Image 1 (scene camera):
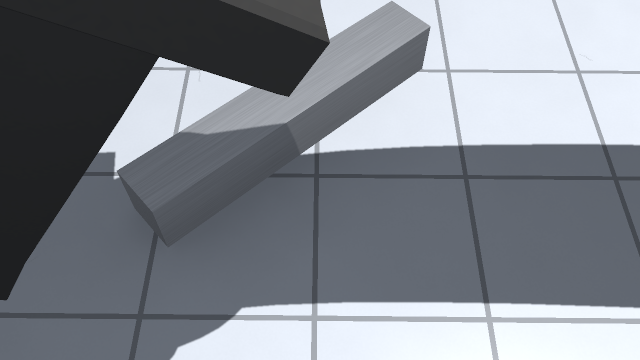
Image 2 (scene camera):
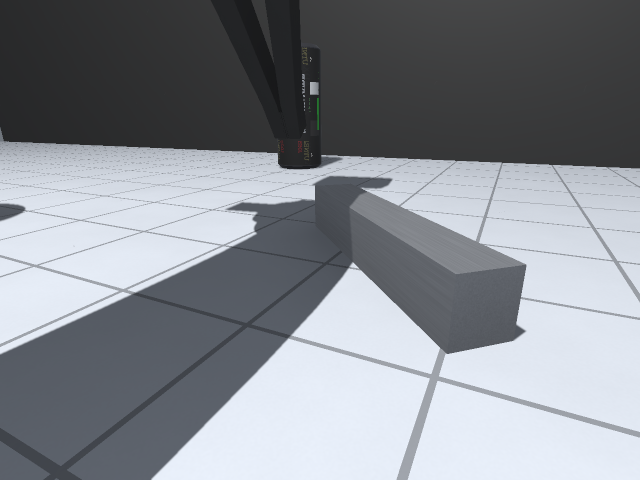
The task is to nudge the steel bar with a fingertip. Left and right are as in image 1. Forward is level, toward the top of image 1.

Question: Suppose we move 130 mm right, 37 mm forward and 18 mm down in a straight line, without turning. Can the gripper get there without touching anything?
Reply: Yes
